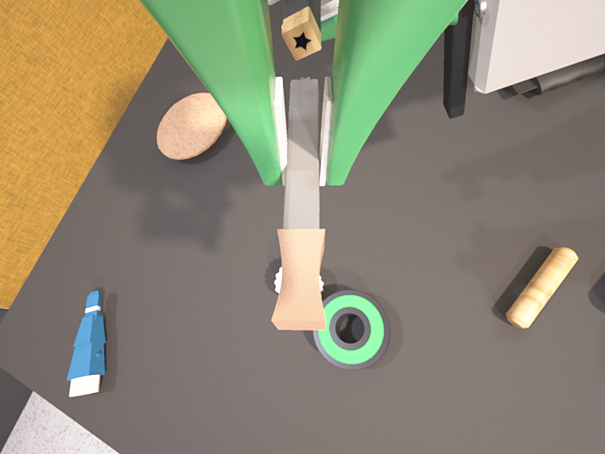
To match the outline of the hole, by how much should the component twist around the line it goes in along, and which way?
Anticlockwise, 24°.

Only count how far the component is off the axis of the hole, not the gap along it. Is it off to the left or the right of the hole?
right

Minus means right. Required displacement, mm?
1.3 mm

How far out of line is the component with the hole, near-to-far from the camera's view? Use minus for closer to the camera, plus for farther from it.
+2.1 mm
